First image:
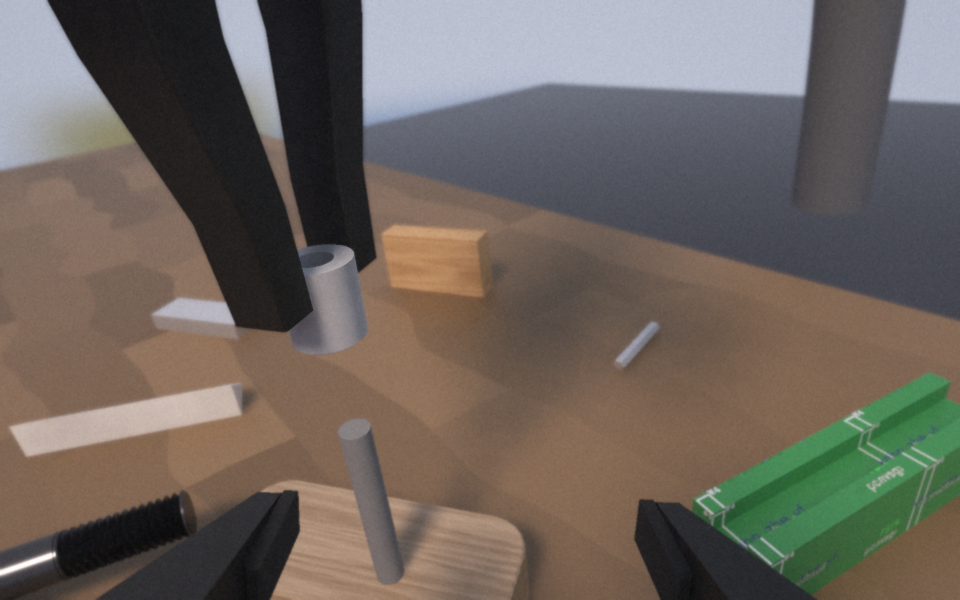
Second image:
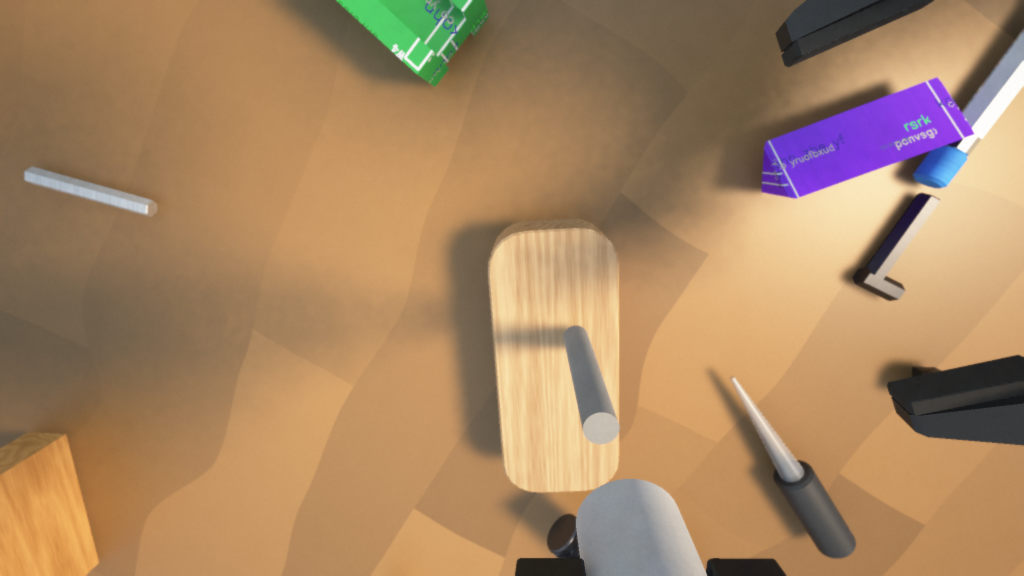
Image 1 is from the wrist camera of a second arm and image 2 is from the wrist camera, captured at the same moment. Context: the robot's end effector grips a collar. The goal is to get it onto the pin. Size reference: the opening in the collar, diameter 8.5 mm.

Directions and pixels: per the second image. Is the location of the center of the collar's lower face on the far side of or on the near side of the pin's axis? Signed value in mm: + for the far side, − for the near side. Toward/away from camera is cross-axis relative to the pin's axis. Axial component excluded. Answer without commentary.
0.0
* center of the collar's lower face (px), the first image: (330, 335)
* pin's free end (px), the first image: (354, 428)
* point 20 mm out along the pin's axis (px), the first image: (337, 360)
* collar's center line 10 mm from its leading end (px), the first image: (321, 295)
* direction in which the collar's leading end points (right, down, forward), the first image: [0.08, 0.89, 0.46]
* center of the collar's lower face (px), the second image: (627, 521)
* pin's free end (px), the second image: (601, 428)
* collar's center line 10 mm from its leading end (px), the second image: (641, 573)
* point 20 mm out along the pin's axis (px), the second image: (618, 492)
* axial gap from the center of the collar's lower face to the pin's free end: 26.8 mm
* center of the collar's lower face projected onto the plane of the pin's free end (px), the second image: (601, 428)
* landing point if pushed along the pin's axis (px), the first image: (354, 429)
